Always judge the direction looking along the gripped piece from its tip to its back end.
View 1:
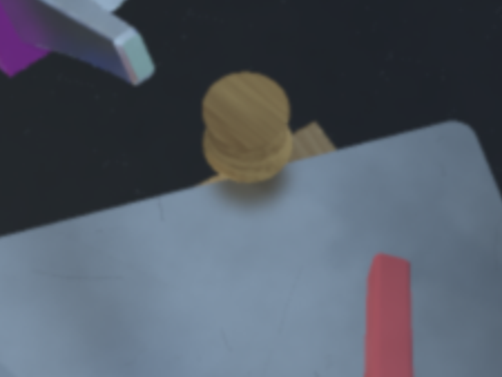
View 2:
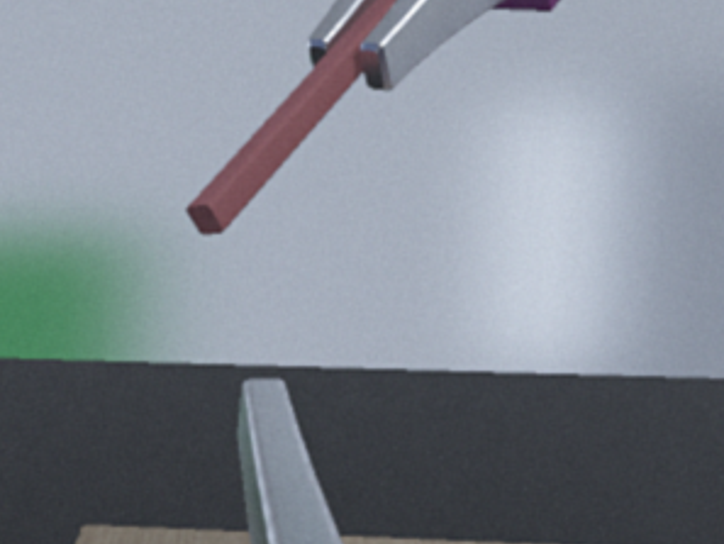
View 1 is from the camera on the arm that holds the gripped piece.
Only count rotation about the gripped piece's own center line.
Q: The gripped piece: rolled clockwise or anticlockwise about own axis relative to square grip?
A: anticlockwise
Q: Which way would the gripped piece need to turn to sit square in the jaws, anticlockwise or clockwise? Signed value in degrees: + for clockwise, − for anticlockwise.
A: 16
